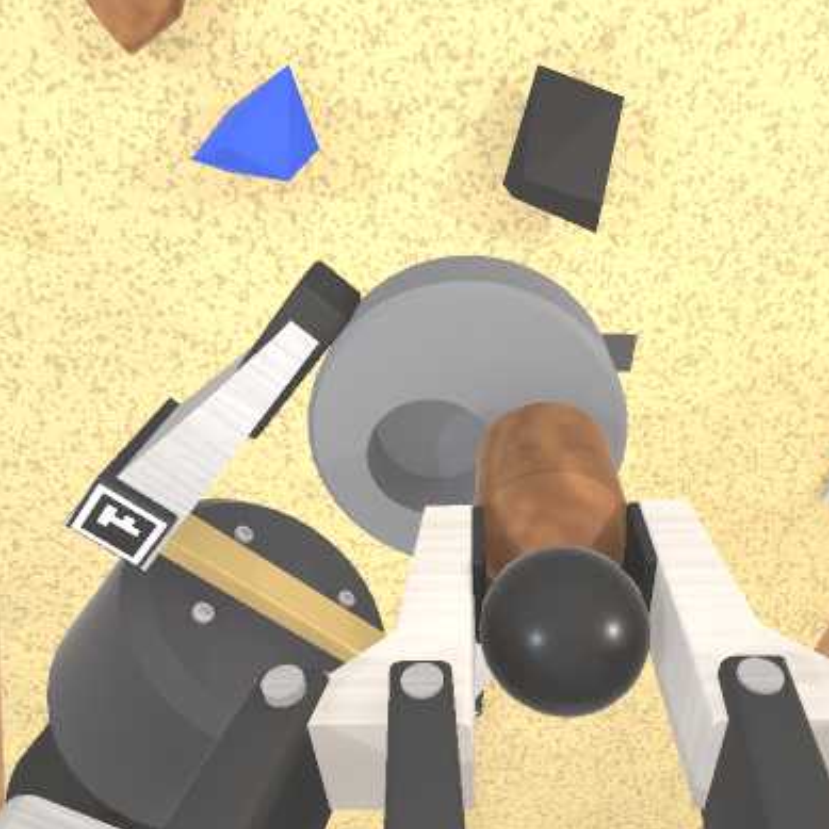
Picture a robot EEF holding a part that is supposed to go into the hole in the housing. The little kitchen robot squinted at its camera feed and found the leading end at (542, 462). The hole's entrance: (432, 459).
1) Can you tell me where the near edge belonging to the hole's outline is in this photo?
(428, 399)
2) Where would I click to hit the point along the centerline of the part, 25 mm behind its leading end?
(552, 540)
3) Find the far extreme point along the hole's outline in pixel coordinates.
(435, 513)
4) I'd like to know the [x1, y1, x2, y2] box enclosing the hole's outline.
[366, 399, 498, 513]
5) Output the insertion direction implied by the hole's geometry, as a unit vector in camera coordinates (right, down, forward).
[0.04, -0.56, 0.82]
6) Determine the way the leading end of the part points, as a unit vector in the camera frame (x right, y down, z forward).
[0.05, -0.56, 0.83]
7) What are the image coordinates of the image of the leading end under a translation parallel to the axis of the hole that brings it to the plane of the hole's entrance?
(541, 453)
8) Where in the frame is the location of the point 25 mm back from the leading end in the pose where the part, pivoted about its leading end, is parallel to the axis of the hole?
(553, 542)
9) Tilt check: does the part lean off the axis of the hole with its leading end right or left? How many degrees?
1° right
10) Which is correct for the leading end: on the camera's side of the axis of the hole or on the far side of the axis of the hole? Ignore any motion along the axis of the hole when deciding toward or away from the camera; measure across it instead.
camera's side
